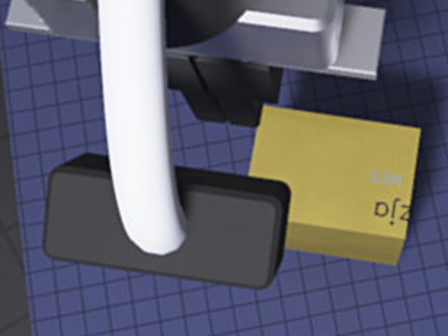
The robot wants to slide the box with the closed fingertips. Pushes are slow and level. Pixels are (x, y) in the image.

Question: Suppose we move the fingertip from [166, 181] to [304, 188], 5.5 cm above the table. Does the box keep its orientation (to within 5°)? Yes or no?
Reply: Yes
